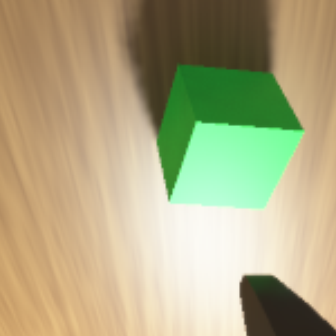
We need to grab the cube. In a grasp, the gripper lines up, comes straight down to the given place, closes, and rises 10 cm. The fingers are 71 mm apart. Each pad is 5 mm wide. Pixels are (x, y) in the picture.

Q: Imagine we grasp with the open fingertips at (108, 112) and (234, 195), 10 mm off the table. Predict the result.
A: It slips out as the fingers close.
